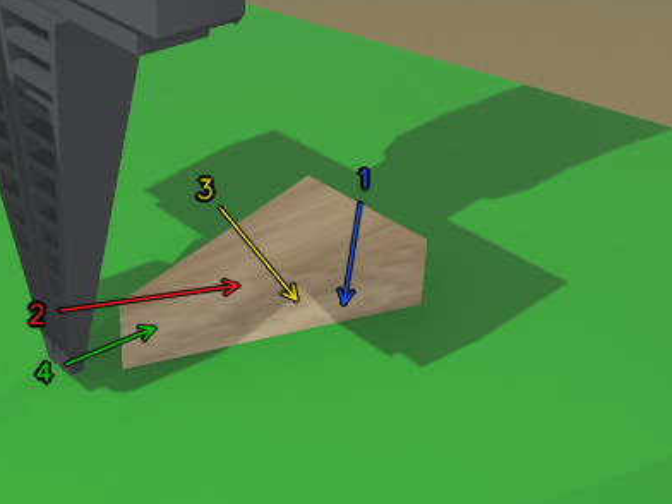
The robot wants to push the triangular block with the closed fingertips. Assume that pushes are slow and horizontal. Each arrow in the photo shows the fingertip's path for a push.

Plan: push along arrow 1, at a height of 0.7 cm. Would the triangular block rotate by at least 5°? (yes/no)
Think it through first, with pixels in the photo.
The push goes from (360, 203) to (343, 303).
In the photo, it goes mostly down.
The center of mass is at (288, 268). Projected to the push's height, it's at (287, 281).
The push's line passes right of the center of mass.
Pushing down, right of the center of mass, turns it clockwise.
Answer: yes
